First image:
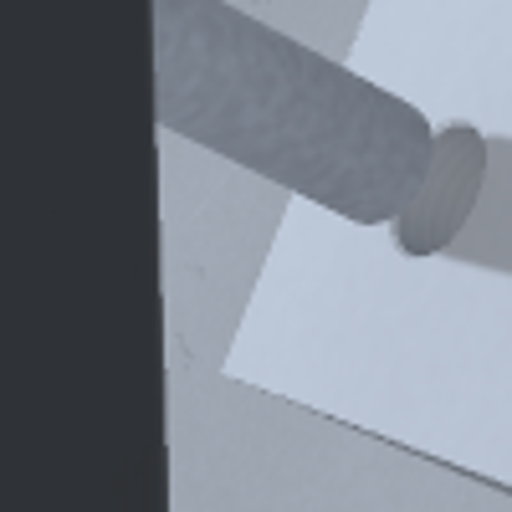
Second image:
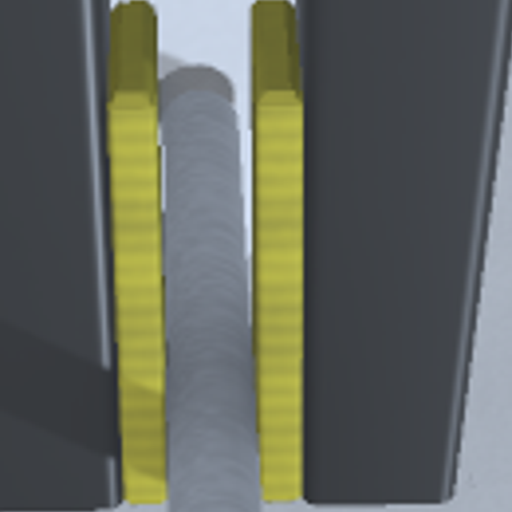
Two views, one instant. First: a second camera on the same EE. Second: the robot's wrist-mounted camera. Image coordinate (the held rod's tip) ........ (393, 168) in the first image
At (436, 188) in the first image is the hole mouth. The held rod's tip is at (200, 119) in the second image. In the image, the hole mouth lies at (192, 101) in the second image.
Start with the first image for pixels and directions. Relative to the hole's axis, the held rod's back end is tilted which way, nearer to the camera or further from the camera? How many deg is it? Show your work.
Leading end at (393, 168)
10 mm back along its center line: (182, 57)
If it were straight, that would be at (142, 49)
The difference has a component of 31.8 px nearer to the camera
At about 14.47 px/mm, that's 31.8 / 14.47 = 2.2 mm
Its back end leans asin(2.2 / 10) = 13° that way, so its leading end points further from the camera
Answer: 13° nearer
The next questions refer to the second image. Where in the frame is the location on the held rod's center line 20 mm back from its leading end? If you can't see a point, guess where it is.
(207, 313)
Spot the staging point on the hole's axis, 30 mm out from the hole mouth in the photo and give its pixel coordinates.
(325, 450)
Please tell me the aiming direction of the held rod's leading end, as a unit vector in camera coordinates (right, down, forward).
[-0.04, -0.57, 0.82]
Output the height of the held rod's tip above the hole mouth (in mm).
1.8
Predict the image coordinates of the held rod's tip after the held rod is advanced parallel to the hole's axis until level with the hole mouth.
(193, 101)
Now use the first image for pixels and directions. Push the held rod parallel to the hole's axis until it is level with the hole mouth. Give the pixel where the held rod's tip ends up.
(435, 188)
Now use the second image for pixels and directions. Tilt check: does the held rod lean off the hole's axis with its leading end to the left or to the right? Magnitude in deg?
9° right
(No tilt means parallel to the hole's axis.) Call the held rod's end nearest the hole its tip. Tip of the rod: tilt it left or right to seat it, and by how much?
Left by 9°
